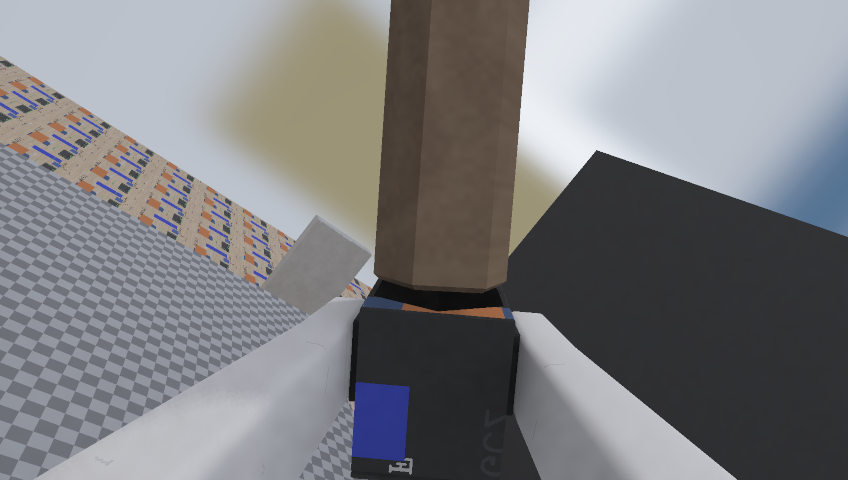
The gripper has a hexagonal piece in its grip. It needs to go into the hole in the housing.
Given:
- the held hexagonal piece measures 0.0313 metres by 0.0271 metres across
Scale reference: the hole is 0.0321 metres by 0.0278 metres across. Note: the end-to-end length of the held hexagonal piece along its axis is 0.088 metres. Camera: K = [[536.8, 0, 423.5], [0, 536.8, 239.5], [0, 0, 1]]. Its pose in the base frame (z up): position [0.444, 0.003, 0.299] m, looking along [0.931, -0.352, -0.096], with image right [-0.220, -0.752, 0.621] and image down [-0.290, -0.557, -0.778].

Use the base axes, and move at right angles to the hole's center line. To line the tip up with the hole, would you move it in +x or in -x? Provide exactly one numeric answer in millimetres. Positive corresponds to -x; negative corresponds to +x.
3
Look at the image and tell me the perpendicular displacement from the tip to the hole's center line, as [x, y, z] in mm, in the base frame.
[-3.0, 1.1, -0.2]
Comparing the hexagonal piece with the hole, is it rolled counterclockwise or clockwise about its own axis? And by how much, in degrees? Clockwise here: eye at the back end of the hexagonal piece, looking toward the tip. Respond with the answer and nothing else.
clockwise, 22°
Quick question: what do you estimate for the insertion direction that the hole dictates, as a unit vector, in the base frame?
[-0.13, -0.55, -0.83]
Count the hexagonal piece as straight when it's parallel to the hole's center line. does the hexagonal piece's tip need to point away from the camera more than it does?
yes
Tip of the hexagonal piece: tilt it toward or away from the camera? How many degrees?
Away, 4°
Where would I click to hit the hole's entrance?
x=439, y=291
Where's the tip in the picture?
x=440, y=282
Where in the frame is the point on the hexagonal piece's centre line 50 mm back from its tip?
x=456, y=63
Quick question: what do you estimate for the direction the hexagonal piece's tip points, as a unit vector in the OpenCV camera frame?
[-0.07, 0.99, 0.08]
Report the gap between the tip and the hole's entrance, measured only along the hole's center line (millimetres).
2 mm
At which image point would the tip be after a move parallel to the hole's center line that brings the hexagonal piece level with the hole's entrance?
x=440, y=288
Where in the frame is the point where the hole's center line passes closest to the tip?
x=439, y=285
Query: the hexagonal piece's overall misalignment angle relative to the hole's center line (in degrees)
4°
